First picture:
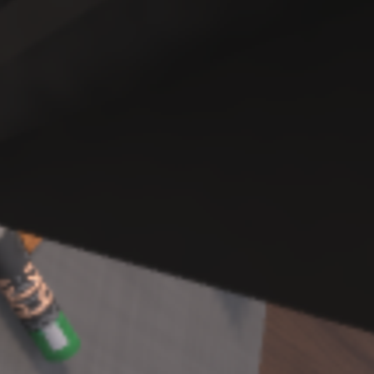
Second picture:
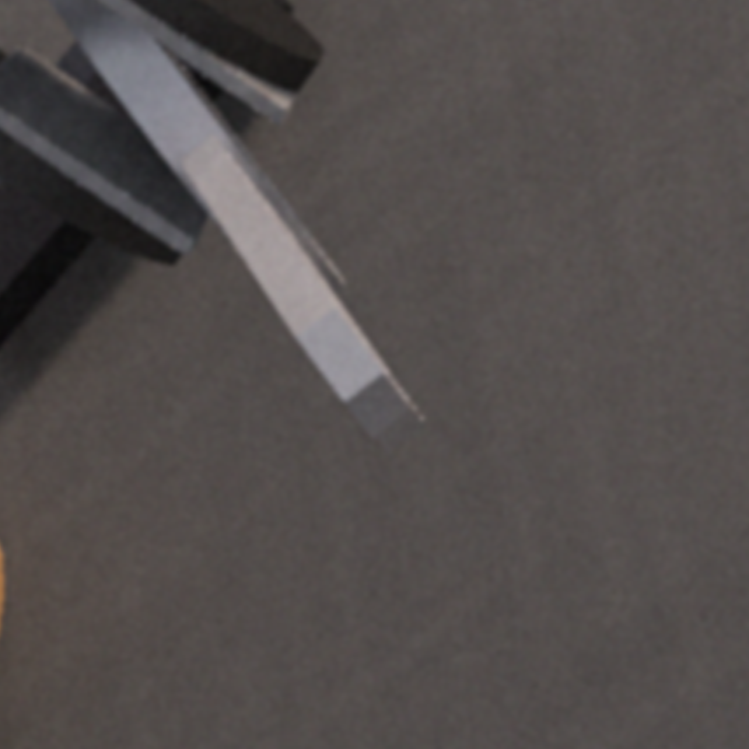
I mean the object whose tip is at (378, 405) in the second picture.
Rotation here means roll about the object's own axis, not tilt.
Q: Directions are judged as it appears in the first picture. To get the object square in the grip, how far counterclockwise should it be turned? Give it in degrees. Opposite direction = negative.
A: -19

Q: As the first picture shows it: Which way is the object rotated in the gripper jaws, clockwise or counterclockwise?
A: counterclockwise

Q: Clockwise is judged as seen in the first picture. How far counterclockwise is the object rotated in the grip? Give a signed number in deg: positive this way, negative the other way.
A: 19

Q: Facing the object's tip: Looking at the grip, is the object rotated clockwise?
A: yes

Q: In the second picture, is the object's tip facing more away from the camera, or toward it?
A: toward
